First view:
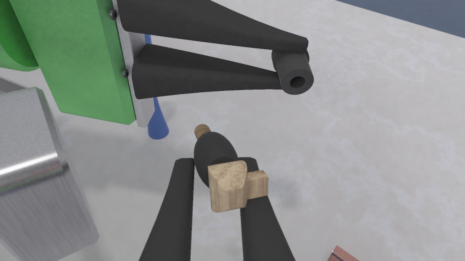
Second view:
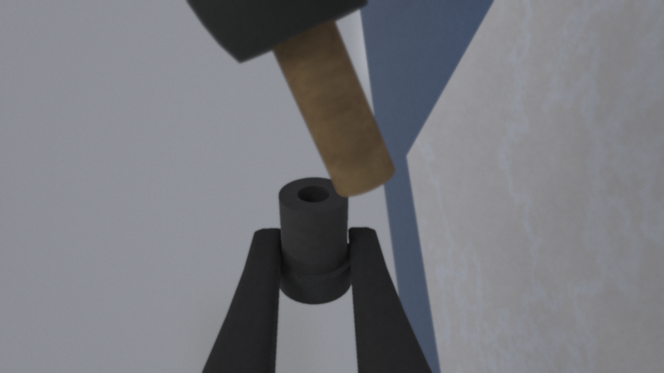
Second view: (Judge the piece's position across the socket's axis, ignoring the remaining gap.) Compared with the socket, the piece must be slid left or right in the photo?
Left

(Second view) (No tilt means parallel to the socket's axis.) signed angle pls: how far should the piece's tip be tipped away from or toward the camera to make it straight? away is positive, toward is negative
+12°

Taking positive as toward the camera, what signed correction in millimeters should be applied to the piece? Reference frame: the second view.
-44.6 mm

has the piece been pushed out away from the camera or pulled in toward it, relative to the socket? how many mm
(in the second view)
pulled in toward the camera, 44.6 mm

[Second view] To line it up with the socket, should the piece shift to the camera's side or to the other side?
the other side

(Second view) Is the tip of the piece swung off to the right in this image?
Yes.
